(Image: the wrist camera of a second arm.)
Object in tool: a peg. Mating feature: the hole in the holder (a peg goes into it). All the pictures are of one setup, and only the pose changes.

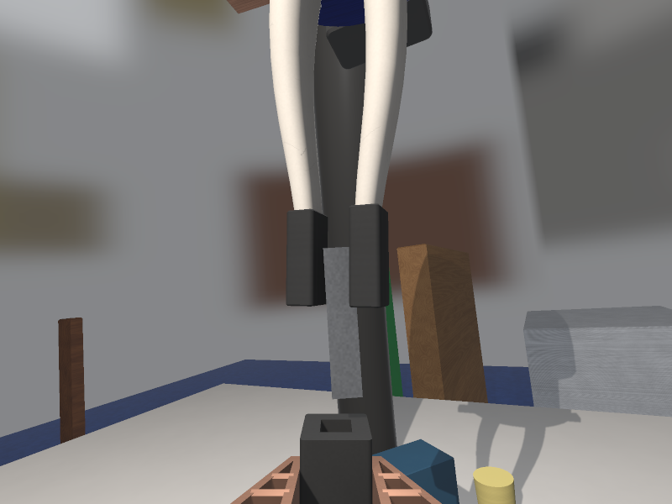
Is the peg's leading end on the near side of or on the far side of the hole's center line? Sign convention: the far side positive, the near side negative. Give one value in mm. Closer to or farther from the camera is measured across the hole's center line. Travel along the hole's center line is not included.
+3

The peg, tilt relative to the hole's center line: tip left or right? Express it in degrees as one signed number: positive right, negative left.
+4

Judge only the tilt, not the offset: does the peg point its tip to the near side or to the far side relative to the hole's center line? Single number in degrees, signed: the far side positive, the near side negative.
0
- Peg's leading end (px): (346, 393)

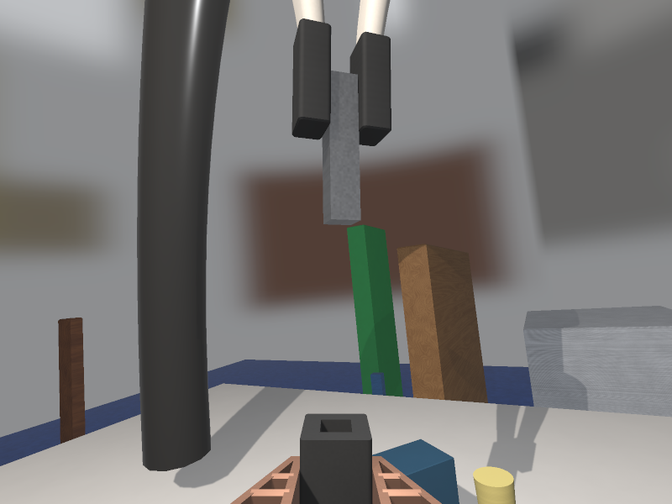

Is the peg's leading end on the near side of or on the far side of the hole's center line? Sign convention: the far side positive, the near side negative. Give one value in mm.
-5

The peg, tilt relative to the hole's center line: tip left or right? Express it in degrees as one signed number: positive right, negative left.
+1

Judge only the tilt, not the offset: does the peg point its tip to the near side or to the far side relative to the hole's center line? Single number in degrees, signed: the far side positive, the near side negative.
0
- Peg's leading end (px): (341, 222)

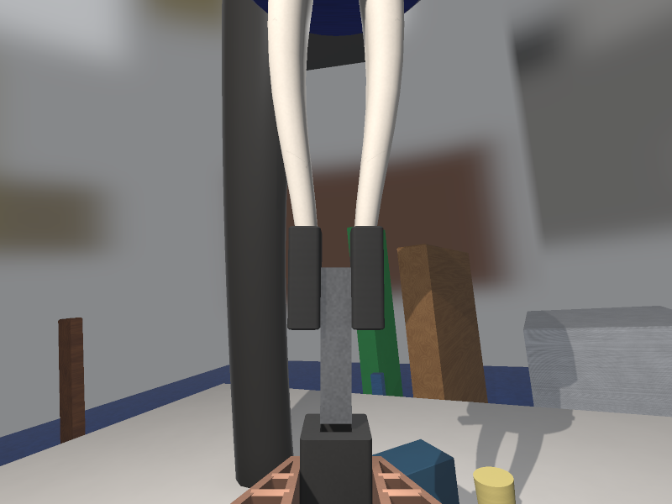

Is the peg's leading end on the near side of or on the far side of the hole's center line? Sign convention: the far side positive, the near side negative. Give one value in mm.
0

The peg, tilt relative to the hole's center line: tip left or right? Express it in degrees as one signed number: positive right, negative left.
0

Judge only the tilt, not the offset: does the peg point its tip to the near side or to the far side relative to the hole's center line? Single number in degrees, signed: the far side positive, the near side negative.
0
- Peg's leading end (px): (335, 417)

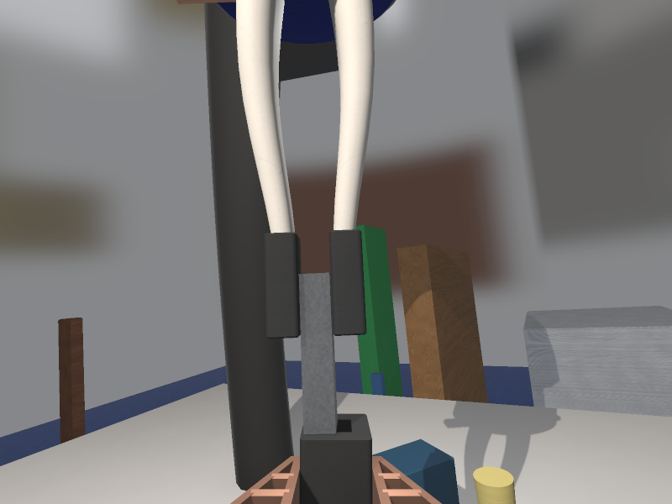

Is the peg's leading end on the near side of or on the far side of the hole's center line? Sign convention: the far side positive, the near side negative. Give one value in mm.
-3

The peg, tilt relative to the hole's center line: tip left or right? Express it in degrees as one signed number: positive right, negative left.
+2

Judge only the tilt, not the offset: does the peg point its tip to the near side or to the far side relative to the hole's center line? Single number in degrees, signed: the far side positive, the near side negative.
-1
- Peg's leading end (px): (321, 427)

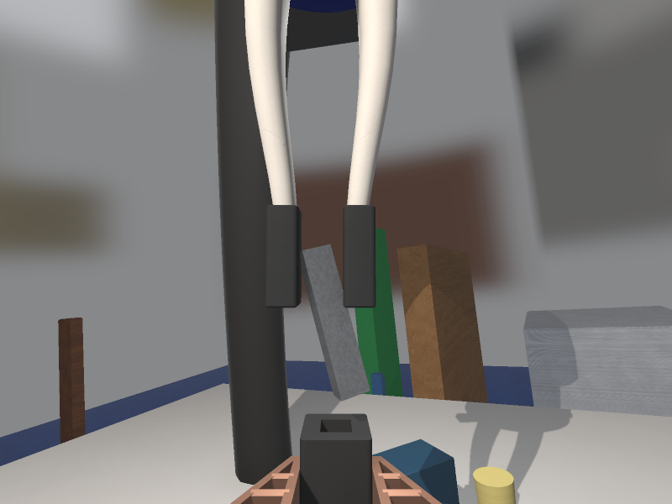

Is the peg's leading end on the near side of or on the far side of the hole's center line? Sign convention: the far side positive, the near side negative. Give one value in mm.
0

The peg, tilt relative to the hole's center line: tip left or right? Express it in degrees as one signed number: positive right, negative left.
+15

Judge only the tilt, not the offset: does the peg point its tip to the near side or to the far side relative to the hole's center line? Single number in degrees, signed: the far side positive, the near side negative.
-2
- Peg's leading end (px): (351, 392)

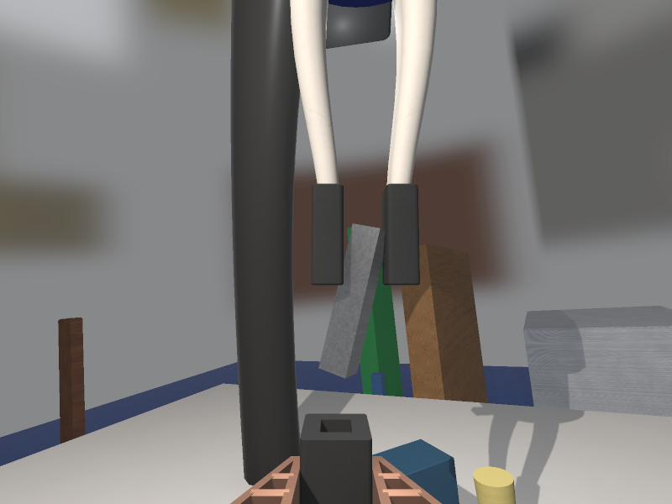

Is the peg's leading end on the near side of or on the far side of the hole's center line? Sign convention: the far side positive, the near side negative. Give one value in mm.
+1

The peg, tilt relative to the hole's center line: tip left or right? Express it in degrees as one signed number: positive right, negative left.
-13

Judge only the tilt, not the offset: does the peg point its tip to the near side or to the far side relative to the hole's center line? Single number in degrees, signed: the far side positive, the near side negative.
+2
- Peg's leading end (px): (338, 370)

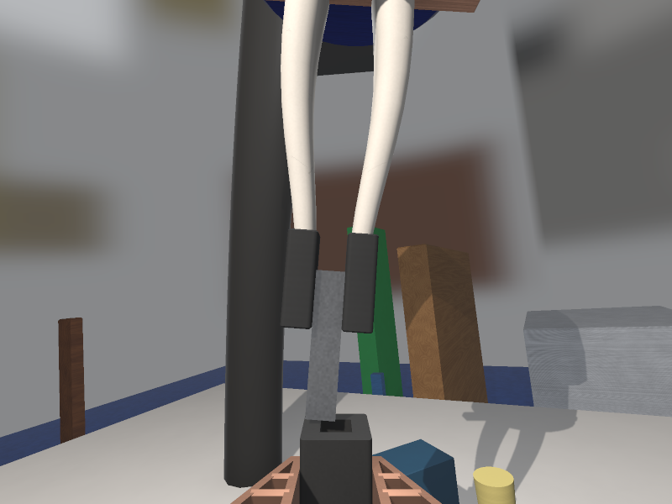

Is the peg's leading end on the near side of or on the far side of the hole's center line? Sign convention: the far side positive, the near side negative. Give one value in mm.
+5

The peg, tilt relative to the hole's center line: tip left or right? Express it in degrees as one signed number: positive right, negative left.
-4

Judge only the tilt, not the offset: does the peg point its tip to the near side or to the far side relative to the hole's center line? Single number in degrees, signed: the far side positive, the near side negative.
0
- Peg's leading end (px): (320, 414)

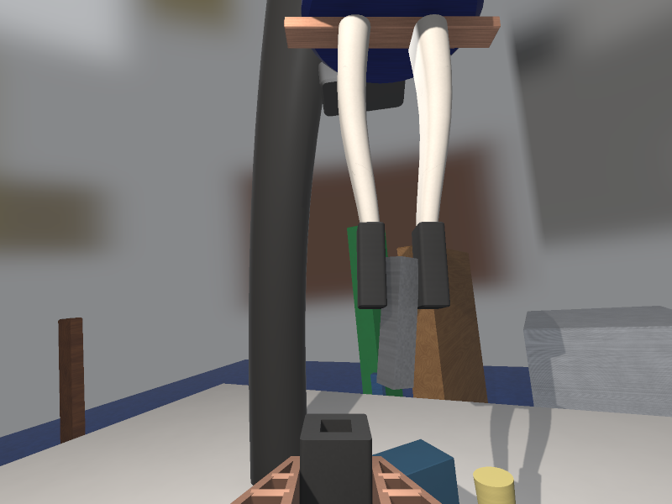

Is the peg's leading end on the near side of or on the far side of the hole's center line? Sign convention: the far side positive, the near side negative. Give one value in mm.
+20

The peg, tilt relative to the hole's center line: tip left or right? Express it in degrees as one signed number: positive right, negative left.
-4

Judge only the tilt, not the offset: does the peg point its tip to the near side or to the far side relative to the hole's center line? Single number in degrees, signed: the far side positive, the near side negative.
-1
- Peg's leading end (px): (394, 385)
